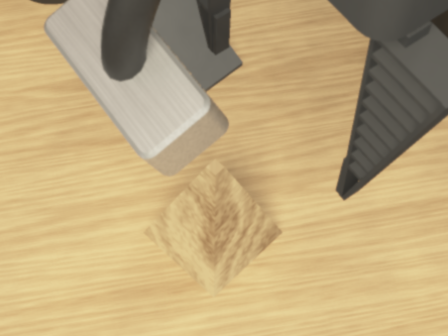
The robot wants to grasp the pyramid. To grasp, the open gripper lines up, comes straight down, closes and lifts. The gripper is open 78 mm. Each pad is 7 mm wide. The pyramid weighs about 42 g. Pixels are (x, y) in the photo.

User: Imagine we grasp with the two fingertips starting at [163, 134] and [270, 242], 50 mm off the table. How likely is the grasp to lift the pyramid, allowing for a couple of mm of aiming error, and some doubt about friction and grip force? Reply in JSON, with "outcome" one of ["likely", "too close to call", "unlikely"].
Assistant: {"outcome": "likely"}
